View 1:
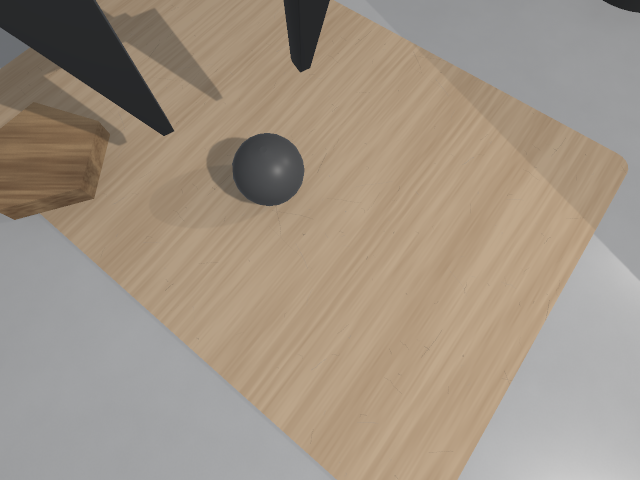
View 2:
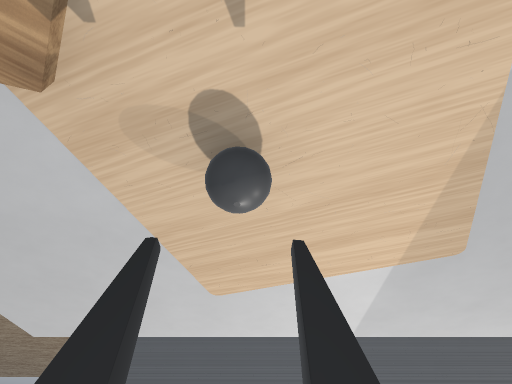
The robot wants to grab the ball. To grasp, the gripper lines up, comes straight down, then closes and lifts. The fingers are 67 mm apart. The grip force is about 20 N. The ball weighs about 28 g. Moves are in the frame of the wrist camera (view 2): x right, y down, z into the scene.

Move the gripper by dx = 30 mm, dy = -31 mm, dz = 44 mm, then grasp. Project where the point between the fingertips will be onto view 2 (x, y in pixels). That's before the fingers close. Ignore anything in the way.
(278, 185)

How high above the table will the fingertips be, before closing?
28 mm

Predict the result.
A finger hits the ball on the way in.

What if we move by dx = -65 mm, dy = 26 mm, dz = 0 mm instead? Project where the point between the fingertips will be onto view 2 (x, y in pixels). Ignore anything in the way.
(96, 295)

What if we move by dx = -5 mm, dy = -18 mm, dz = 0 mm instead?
(216, 208)

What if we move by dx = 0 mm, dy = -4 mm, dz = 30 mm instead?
(230, 228)

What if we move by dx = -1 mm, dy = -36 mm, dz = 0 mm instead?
(224, 172)
